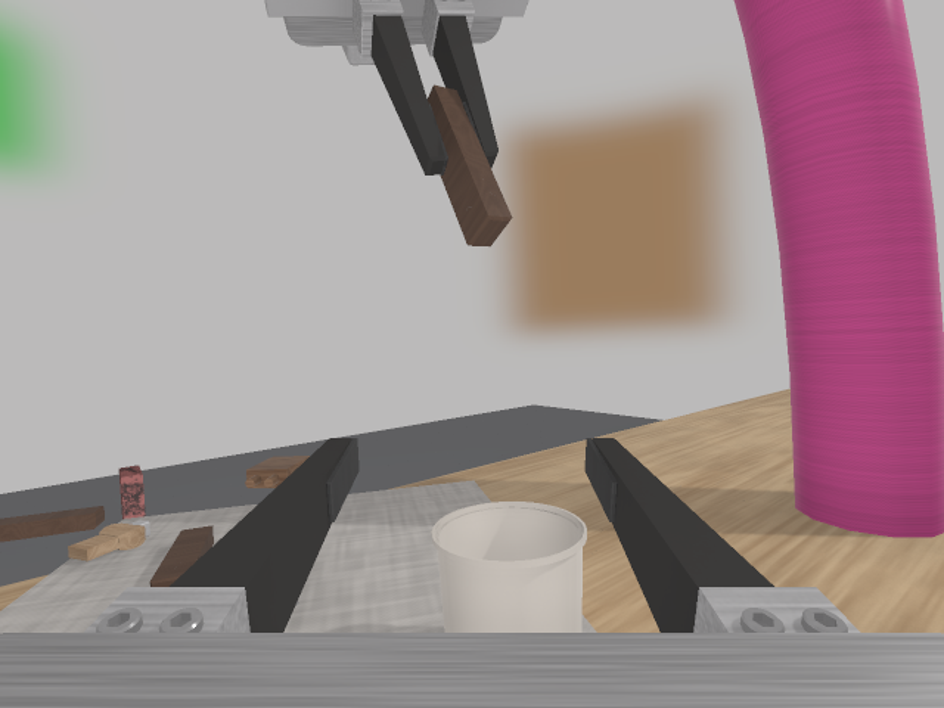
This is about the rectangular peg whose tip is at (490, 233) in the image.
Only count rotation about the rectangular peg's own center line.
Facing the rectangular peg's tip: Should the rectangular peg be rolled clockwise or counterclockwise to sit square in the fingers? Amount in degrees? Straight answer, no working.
Counterclockwise, 16°
